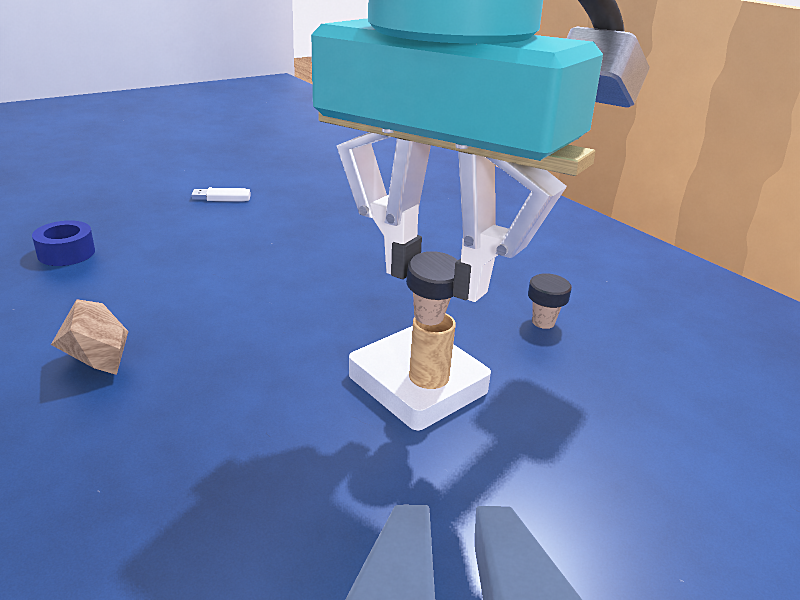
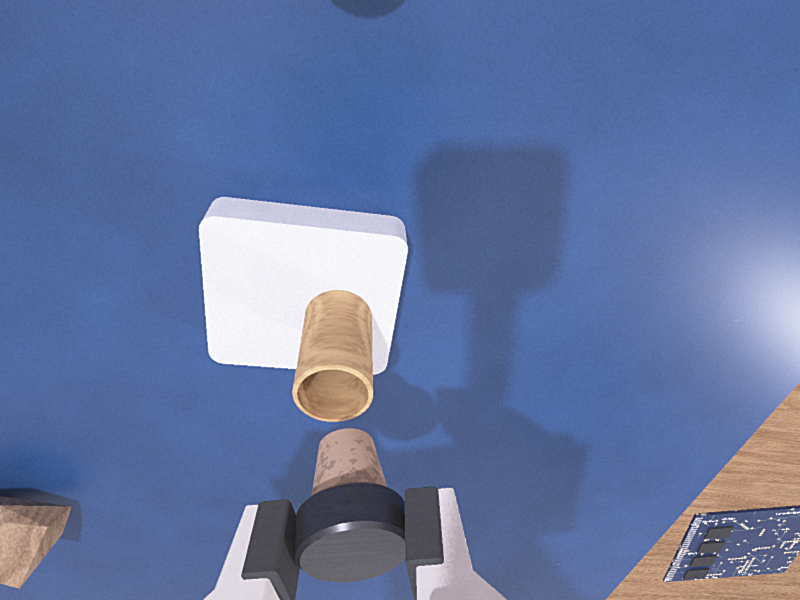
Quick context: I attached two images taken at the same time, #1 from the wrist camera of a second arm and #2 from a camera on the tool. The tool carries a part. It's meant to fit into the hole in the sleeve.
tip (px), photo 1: (428,315)
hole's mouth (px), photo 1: (434,321)
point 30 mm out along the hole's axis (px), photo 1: (439,268)
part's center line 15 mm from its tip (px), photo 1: (432,290)
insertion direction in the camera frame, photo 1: [-0.05, 0.86, 0.51]
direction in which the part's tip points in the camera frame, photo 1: [-0.09, 0.81, 0.59]
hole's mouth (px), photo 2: (333,395)
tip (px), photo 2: (346,445)
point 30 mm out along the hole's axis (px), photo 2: (325,496)
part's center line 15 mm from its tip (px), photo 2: (350,498)
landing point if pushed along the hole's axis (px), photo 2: (347,419)
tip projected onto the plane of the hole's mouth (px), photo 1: (427,331)
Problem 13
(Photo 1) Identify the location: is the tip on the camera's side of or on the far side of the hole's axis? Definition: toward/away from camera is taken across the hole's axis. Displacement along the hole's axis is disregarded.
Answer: camera's side
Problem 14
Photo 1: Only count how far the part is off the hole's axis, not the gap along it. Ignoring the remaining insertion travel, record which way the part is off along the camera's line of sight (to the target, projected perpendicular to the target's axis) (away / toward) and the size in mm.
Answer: Toward, 9 mm
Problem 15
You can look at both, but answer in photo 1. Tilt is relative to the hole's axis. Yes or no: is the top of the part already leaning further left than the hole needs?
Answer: no
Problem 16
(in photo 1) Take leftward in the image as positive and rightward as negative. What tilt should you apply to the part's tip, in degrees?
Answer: -3°
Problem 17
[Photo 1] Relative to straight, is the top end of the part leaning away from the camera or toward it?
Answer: It leans 5 degrees toward the camera.
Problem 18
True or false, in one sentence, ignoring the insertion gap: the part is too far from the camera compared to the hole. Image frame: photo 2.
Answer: True, it is too far from the camera.
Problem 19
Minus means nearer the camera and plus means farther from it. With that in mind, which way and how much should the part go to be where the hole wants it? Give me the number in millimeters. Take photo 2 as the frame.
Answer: -9 mm
